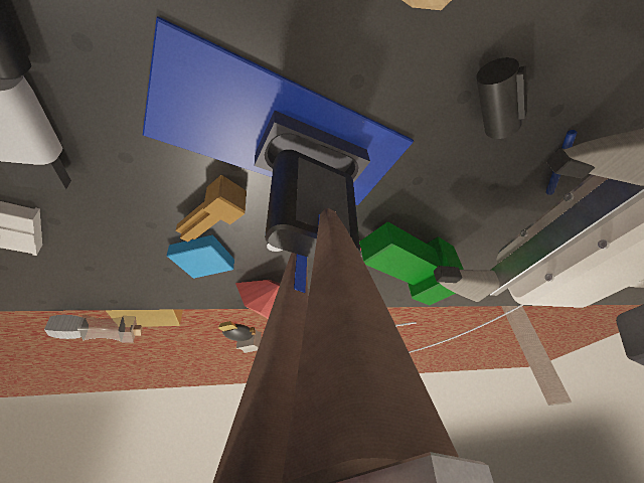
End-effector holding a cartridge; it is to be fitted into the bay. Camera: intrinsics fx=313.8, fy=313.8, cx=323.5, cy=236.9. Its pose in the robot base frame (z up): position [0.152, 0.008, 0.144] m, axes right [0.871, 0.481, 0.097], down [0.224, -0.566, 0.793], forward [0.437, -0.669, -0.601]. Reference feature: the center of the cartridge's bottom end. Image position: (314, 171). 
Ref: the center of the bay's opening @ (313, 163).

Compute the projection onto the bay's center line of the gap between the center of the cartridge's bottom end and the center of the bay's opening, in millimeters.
4.3 mm

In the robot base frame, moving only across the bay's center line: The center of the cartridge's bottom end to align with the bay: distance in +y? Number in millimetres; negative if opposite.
+1.4

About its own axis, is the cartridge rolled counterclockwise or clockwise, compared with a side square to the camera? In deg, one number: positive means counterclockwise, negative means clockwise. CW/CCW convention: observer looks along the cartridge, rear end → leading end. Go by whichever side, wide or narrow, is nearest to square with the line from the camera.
-29

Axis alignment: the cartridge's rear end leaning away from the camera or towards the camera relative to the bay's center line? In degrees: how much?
Away, 1°

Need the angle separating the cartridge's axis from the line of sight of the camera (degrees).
42°

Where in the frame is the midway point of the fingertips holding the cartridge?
(312, 230)

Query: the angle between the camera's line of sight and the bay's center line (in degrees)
40°

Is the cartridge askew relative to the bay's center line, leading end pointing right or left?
Right

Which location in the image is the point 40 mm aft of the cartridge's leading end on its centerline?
(314, 233)

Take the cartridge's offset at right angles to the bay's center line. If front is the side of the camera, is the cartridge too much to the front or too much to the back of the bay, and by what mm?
Too much to the back, 1.8 mm.

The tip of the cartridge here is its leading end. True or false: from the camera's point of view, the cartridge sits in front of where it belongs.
False

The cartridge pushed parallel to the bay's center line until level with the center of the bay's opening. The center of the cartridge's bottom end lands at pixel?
(314, 166)

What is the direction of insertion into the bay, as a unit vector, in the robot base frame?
[0.00, 0.00, -1.00]

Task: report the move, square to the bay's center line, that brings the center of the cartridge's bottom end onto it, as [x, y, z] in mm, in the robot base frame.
[-1.2, 1.4, 0.0]

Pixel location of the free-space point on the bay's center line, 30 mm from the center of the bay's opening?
(318, 205)

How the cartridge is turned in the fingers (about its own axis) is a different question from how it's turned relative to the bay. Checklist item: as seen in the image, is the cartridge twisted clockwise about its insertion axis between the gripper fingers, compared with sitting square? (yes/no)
No

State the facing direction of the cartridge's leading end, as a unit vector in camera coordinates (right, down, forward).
[-0.02, -0.81, 0.59]

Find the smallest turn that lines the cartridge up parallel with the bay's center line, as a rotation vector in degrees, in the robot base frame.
[-3, 4, 0]

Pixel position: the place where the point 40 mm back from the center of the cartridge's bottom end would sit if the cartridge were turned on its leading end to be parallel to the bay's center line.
(321, 231)
